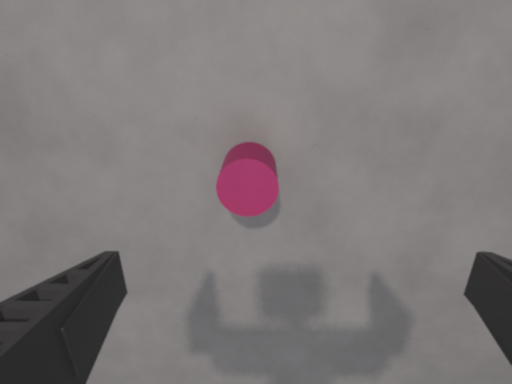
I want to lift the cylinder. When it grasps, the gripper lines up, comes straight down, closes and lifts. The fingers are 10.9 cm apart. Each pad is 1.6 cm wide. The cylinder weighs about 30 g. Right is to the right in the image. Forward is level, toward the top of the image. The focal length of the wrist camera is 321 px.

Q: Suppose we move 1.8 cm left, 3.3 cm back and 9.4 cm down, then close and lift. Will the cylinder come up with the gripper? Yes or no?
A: No

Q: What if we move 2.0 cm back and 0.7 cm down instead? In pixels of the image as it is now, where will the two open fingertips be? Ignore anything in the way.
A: [140, 303] and [442, 305]

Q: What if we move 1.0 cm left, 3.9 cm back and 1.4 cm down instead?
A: [127, 329] and [397, 330]
